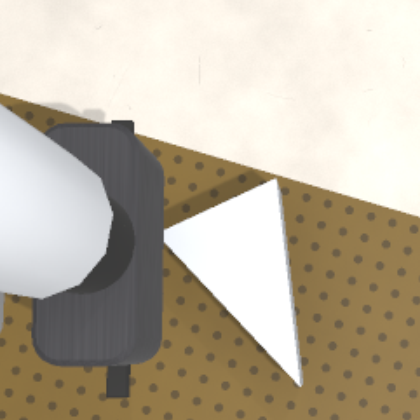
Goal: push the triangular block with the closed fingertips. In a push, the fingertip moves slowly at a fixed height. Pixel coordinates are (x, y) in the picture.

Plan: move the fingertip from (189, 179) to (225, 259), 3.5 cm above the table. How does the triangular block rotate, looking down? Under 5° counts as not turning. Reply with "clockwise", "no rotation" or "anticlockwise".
anticlockwise

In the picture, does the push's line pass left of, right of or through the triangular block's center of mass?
Left of it

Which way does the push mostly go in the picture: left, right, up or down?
down
